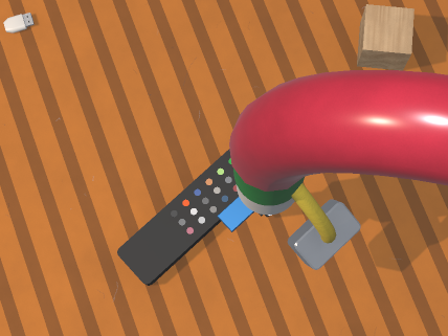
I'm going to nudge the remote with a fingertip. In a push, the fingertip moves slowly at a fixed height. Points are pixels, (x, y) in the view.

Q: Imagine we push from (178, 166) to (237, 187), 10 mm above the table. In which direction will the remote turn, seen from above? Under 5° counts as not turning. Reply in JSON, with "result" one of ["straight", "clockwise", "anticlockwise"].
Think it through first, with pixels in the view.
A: In the view, it goes mostly right.
The center of mass is at (197, 210).
The push's line passes above the center of mass.
Pushing right, above the center of mass, turns it clockwise.
Answer: {"result": "clockwise"}
